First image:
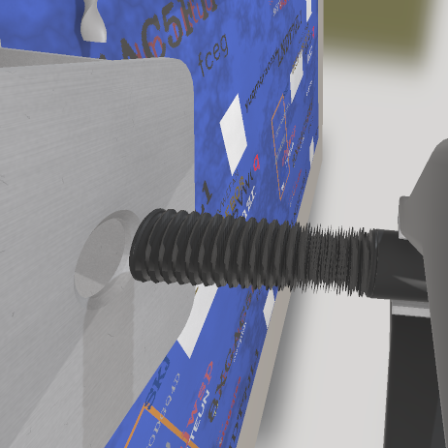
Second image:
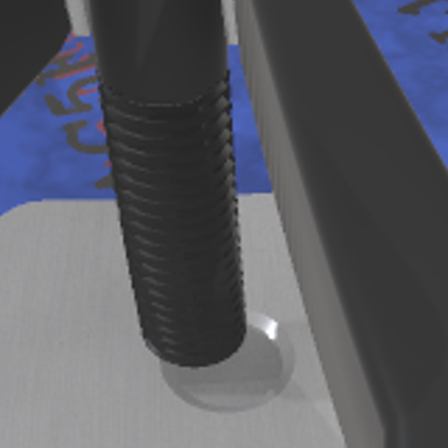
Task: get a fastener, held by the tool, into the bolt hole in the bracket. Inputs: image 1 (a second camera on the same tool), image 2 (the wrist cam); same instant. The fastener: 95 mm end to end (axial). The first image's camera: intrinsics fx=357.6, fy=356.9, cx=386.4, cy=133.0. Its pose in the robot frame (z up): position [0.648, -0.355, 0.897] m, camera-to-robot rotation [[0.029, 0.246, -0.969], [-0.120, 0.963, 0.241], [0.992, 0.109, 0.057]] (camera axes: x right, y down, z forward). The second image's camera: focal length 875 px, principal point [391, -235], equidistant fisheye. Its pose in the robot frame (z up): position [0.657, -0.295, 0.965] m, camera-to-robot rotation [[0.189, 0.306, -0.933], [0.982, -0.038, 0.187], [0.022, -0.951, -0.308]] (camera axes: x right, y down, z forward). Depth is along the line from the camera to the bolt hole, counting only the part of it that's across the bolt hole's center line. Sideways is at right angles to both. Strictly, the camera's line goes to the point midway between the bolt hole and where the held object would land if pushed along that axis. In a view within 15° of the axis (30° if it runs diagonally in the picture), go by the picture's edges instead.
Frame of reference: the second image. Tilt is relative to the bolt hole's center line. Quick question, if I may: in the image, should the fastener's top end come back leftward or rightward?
It should come back 2.3° leftward.

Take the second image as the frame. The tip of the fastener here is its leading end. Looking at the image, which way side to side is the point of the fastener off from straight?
Left

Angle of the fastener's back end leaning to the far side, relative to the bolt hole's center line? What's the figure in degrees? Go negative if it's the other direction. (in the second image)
3.0

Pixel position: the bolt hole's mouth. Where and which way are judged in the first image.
[112, 257]

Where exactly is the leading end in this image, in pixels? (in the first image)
[148, 243]

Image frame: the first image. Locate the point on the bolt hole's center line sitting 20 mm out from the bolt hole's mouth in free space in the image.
[205, 265]

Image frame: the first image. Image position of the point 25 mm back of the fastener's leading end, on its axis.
[265, 253]

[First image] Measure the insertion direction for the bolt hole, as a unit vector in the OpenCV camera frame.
[-0.99, -0.11, -0.06]

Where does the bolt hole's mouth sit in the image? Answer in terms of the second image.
[227, 357]

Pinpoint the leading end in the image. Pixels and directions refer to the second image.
[194, 329]

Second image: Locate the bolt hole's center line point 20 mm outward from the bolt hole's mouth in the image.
[213, 282]

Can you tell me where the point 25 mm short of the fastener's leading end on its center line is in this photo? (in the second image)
[178, 215]

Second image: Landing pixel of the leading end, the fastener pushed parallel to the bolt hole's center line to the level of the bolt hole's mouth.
[200, 356]

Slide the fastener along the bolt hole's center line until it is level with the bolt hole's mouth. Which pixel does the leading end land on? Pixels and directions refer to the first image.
[113, 240]

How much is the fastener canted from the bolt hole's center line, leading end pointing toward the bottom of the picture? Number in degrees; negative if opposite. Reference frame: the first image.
0.3
